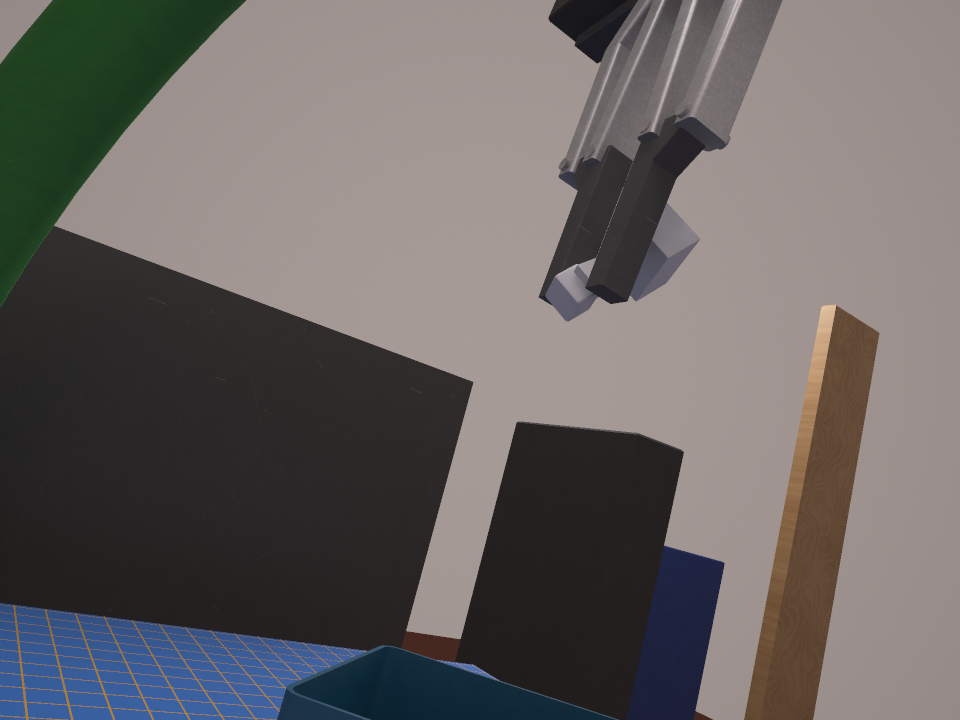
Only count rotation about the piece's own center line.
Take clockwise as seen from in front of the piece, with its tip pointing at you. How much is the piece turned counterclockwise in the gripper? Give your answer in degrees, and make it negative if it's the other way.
29
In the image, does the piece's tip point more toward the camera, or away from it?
Toward
